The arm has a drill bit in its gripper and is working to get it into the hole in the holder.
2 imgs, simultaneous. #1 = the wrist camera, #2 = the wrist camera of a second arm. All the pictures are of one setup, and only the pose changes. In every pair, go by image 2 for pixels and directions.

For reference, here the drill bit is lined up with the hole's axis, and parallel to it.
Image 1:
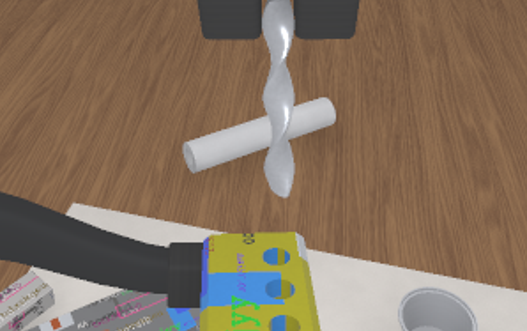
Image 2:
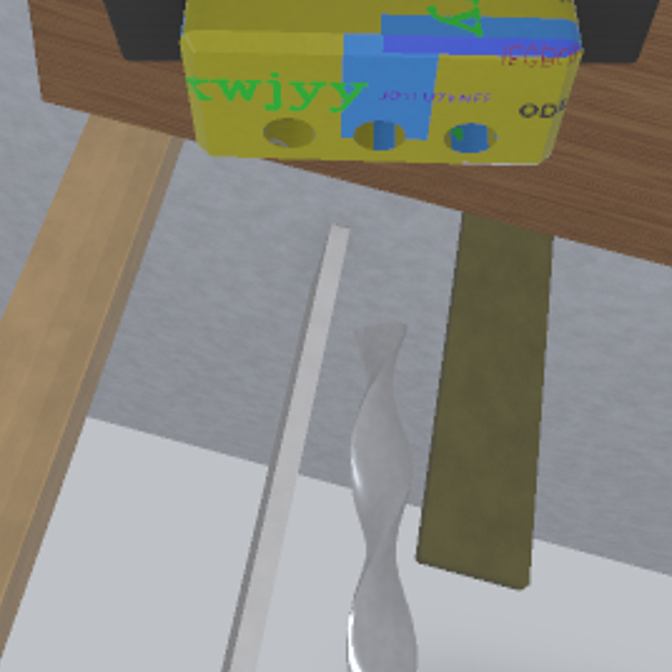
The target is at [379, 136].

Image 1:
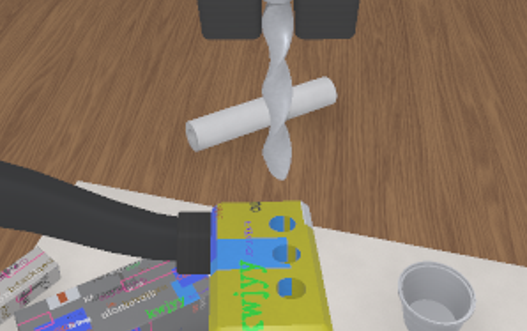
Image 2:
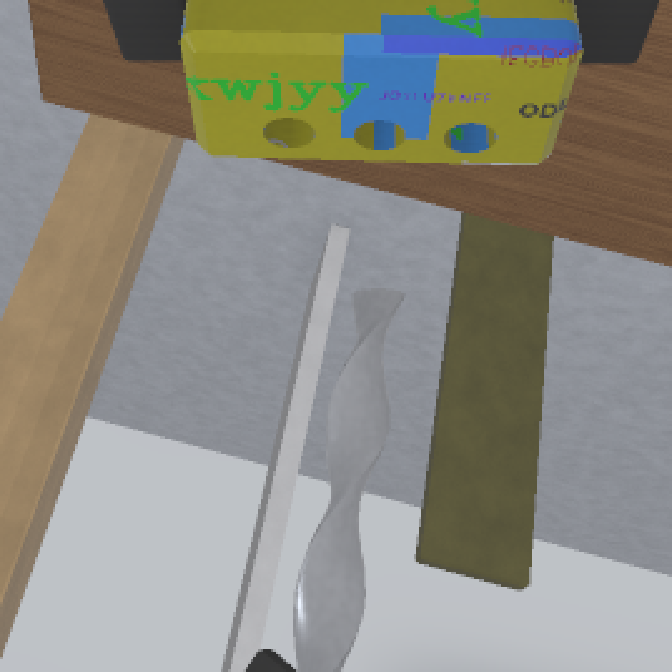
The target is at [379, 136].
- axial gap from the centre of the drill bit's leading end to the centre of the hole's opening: 18.8 mm

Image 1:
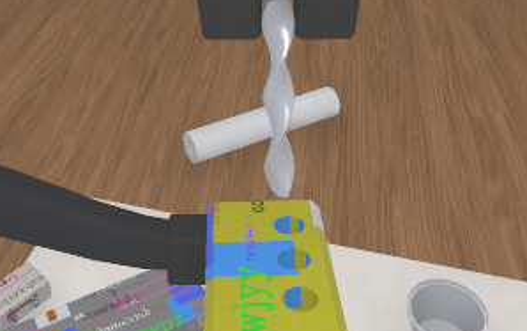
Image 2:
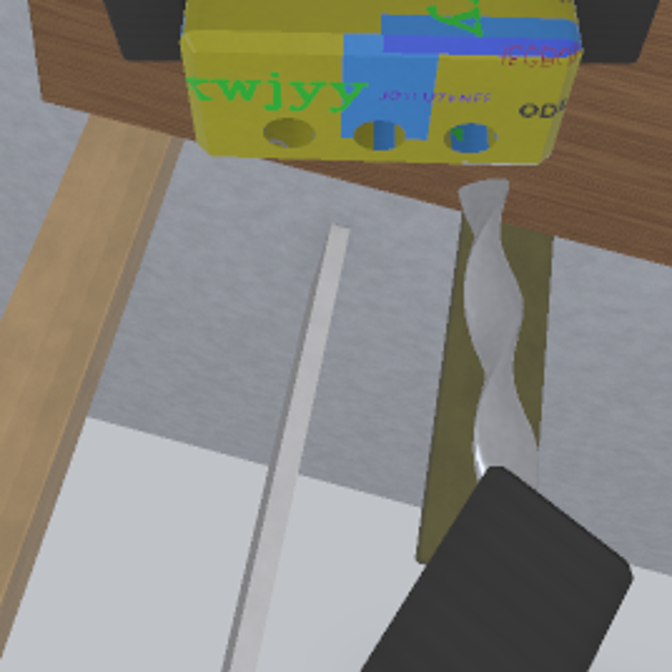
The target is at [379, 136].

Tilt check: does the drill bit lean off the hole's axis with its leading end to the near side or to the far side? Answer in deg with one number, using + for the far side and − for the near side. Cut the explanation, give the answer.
0.0
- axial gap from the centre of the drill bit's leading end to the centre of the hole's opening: 6.9 mm

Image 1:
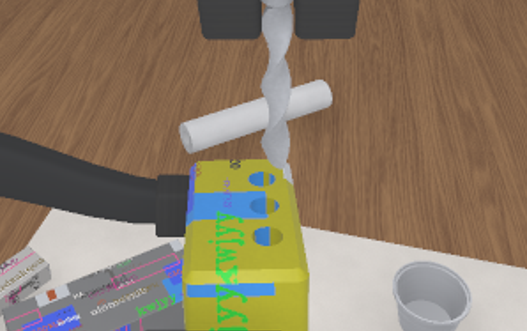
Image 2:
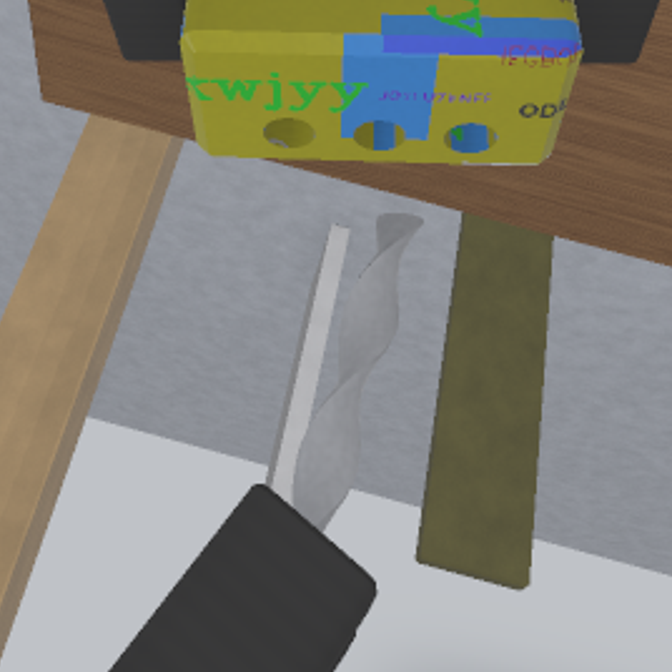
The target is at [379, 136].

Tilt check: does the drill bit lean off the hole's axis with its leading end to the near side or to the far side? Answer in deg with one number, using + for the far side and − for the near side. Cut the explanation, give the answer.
+1.1
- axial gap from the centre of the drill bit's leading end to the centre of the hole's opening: 8.6 mm

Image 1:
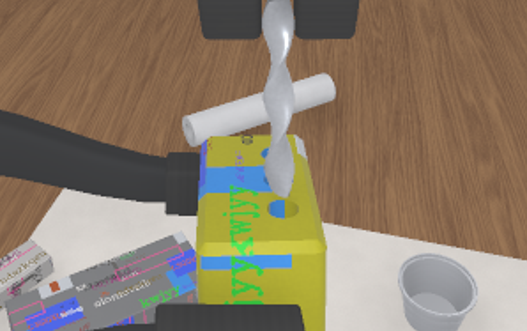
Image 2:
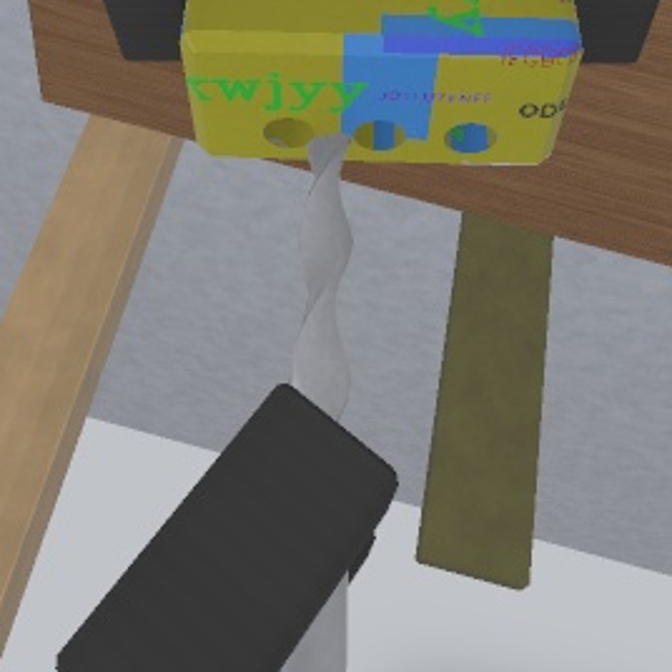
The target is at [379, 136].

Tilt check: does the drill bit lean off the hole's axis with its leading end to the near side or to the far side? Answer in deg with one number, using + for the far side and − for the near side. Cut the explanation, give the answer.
0.0
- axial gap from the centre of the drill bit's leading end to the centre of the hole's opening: 1.1 mm

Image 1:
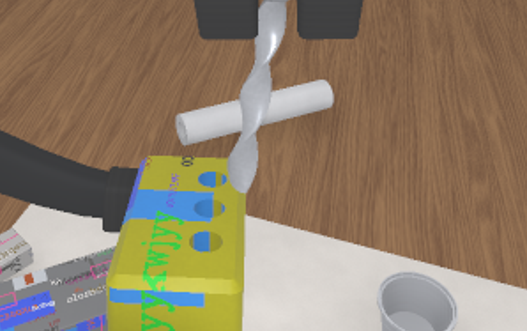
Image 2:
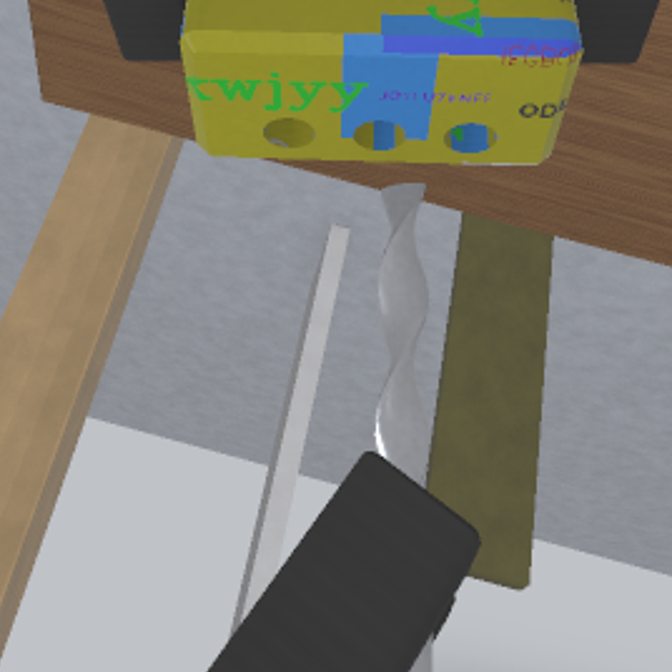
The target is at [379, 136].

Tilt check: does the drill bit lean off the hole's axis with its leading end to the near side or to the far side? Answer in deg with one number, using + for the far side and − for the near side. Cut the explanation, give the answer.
-7.9
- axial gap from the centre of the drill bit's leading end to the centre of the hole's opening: 3.3 mm
